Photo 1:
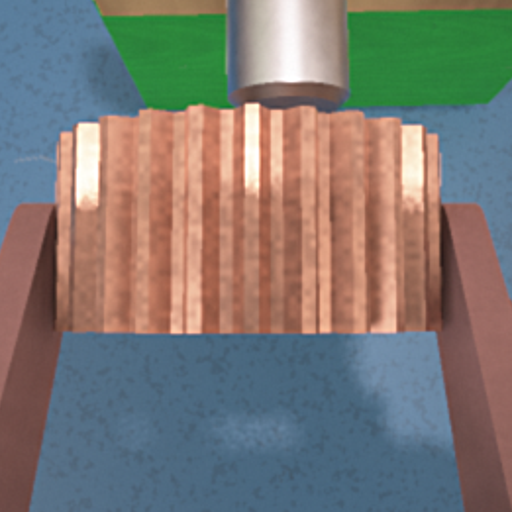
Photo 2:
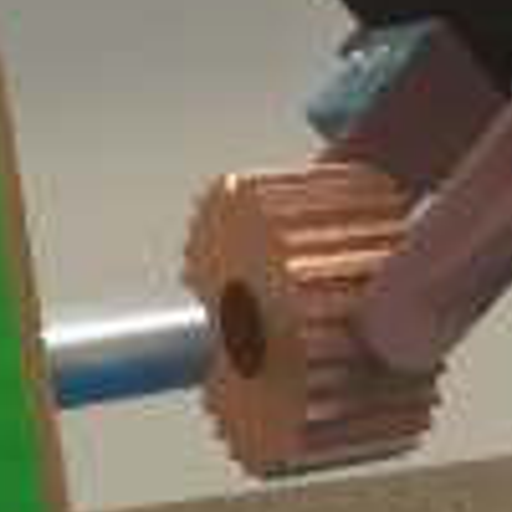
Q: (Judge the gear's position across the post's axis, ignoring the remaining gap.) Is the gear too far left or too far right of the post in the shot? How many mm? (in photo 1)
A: Left, 4 mm
